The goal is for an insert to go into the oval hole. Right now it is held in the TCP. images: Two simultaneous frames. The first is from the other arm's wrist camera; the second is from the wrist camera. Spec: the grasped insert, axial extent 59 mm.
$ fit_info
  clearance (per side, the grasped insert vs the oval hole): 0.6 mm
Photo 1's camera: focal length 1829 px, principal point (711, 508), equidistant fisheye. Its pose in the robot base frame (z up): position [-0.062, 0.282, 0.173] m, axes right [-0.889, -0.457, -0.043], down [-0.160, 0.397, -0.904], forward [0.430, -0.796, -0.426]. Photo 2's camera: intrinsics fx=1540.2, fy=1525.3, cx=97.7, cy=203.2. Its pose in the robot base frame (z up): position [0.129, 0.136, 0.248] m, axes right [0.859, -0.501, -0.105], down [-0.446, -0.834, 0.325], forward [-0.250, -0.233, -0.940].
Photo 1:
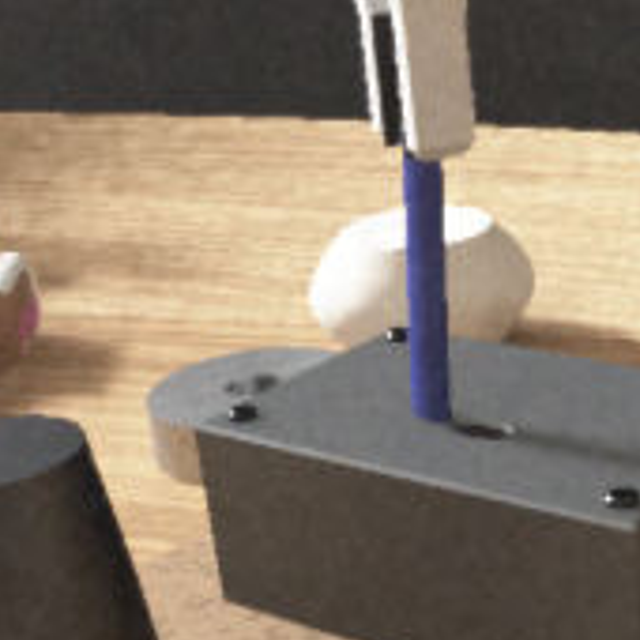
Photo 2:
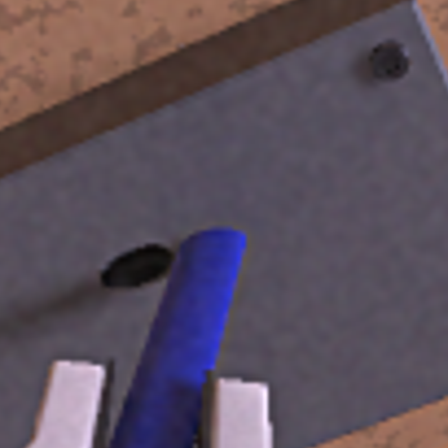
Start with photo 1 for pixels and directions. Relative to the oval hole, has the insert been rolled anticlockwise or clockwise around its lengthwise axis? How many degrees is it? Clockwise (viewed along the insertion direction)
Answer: Clockwise, 13 degrees

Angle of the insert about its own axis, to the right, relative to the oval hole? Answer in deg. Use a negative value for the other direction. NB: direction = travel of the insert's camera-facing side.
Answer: -13

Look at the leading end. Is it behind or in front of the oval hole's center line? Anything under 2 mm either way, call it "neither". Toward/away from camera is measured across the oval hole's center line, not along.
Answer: Behind

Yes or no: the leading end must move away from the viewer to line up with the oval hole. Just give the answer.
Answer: No

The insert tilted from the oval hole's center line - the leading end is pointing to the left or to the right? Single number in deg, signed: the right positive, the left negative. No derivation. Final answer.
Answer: -4

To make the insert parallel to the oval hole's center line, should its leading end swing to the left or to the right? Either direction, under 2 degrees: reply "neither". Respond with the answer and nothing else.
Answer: Right

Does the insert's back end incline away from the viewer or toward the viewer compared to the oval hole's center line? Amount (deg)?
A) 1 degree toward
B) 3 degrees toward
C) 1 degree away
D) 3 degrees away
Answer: B

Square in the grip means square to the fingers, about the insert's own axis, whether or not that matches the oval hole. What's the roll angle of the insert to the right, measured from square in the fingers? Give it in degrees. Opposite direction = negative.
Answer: 18
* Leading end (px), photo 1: (431, 415)
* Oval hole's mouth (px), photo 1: (483, 430)
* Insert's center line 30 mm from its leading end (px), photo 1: (424, 223)
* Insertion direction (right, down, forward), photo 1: [0.04, 0.90, 0.43]
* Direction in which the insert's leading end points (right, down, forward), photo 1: [-0.03, 0.88, 0.47]
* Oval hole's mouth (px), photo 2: (136, 269)
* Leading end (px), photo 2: (213, 242)
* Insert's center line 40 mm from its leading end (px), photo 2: (165, 396)
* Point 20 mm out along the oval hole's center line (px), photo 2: (121, 335)
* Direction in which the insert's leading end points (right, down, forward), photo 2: [0.18, -0.35, 0.92]
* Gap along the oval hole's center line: 0 mm
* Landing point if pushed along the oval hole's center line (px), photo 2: (213, 241)
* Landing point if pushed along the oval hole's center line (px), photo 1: (432, 418)

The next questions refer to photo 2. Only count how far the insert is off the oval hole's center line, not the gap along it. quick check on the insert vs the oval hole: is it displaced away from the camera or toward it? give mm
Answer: toward the camera, 5 mm
